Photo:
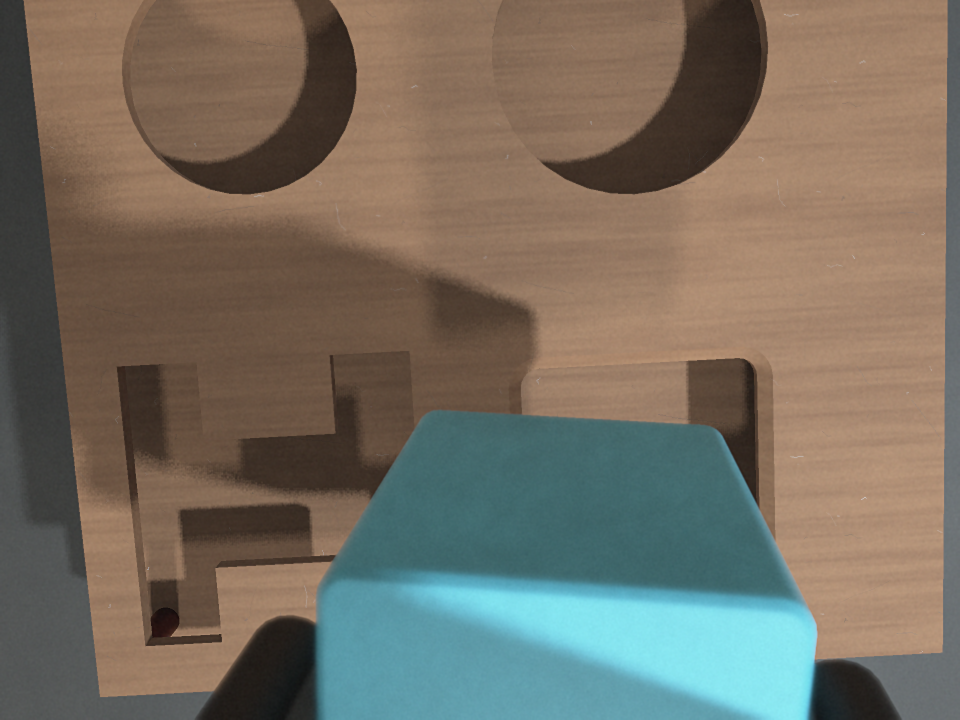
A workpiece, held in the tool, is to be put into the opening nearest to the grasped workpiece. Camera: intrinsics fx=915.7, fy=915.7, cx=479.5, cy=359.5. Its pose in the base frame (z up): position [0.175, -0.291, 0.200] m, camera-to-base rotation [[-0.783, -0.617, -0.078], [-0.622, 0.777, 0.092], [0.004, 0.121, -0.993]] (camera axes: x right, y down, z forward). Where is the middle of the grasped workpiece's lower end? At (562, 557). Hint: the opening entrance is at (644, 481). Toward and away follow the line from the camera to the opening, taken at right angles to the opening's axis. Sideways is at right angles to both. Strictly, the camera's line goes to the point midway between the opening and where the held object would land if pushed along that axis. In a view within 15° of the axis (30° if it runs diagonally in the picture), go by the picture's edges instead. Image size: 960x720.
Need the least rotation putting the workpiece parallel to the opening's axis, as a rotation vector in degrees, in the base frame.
[8, -2, 0]

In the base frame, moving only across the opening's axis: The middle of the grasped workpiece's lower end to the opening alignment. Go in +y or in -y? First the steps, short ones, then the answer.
Move right ≈ 15.1 mm, along [-0.42, -0.91, 0.00]
Move away from the camera ≈ 5.7 mm, along [-0.91, 0.42, 0.00]
y: 15.1 × -0.91 + 5.7 × 0.42 = -11.3 mm
Answer: -y

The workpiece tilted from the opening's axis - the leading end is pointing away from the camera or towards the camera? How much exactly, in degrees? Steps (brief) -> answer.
Leading end at (562, 557)
30 mm back along its center line: (555, 691)
If it were straight, that would be at (592, 664)
The difference has a component of 10.8 px away from the camera
At about 10.12 px/mm, that's 10.8 / 10.12 = 1.1 mm
Its back end leans asin(1.1 / 30) = 2° that way, so its leading end points towards the camera
Answer: 2 deg towards

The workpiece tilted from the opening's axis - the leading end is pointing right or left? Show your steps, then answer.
Leading end at (562, 557)
30 mm back along its center line: (555, 691)
If it were straight, that would be at (592, 664)
The difference has a component of 45.4 px left
At about 10.56 px/mm, that's 45.4 / 10.56 = 4.3 mm
Its back end leans asin(4.3 / 30) = 8° that way, so its leading end points right
Answer: right

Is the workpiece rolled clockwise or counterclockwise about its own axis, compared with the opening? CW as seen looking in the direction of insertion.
clockwise

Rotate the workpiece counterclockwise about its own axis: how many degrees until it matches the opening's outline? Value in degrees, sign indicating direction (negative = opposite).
5

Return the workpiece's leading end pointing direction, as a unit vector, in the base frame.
[-0.03, -0.14, -0.99]

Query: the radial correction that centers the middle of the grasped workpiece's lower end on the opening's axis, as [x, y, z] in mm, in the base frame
[-11.6, -11.2, 0.0]

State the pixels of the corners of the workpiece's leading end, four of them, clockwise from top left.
(424, 413), (718, 429), (695, 696), (420, 673)

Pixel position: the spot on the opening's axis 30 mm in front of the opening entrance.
(686, 540)

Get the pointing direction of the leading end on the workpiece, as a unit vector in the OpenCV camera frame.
[0.11, -0.21, 0.97]

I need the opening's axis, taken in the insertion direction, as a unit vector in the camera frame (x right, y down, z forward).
[0.00, -0.12, 0.99]

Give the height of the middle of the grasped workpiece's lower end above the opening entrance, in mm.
31.9

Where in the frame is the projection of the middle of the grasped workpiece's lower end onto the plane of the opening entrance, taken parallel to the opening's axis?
(544, 491)
